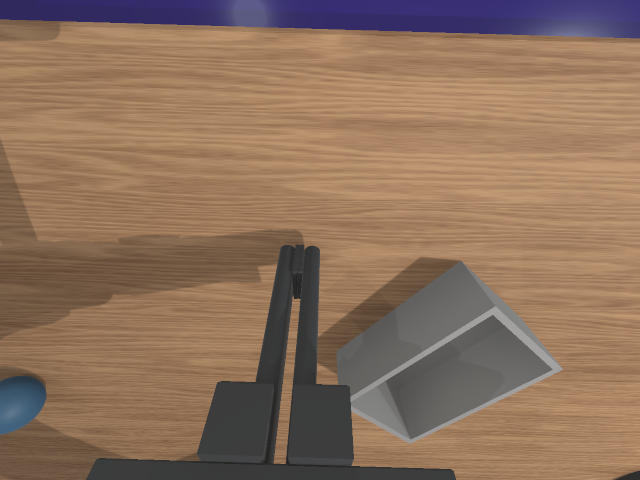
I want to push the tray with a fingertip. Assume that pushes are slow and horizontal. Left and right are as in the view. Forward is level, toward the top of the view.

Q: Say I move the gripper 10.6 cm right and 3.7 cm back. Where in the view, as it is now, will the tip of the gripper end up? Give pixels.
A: (473, 309)

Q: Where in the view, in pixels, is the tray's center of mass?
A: (431, 353)

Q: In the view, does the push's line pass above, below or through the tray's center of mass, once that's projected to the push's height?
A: Above it

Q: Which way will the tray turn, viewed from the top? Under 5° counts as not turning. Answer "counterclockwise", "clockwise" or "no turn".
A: clockwise
